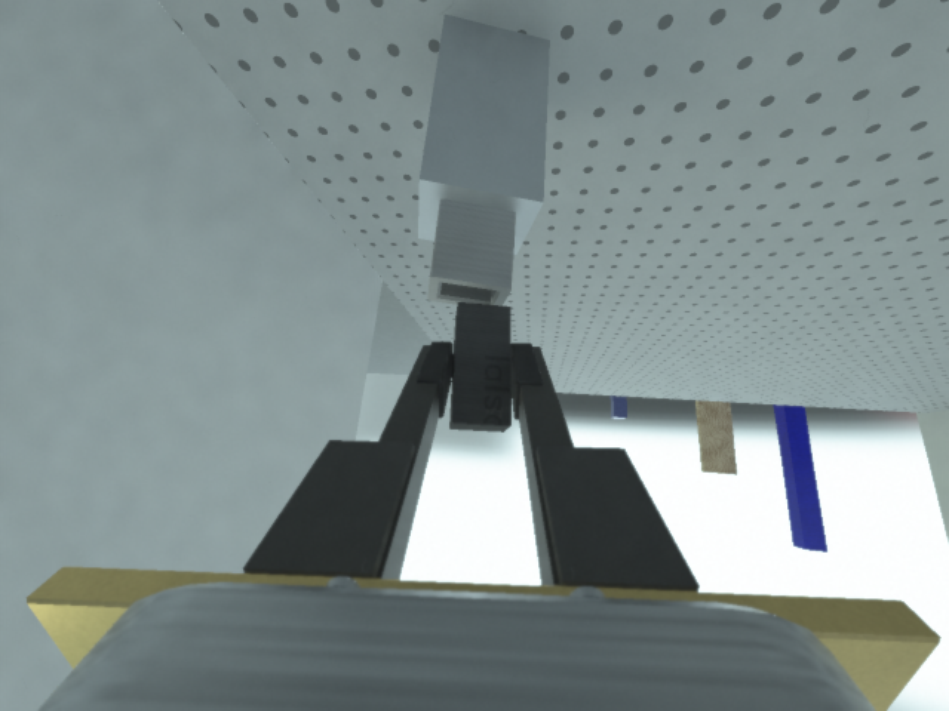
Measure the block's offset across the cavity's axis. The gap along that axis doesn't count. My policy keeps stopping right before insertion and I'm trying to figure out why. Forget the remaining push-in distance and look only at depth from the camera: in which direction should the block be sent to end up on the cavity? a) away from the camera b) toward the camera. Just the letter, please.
b
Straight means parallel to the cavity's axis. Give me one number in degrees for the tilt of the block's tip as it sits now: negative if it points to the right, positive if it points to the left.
+3°
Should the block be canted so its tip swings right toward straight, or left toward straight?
Right
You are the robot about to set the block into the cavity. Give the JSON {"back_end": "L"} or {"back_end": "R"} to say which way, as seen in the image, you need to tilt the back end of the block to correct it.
{"back_end": "L"}
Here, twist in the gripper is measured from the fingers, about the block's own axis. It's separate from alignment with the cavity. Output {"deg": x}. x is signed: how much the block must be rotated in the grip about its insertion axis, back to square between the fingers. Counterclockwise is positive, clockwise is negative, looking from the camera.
{"deg": 9}
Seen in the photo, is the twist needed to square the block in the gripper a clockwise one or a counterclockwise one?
It's a counterclockwise twist.
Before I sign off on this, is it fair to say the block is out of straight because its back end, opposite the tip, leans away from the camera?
No
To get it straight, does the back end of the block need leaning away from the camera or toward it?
Away from the camera
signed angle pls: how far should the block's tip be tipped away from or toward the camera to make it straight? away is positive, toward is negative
-6°
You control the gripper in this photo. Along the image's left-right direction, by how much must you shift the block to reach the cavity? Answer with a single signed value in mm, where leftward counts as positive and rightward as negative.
+7.4 mm
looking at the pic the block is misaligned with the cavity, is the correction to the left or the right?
to the left
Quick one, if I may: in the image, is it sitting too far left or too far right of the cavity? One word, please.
right
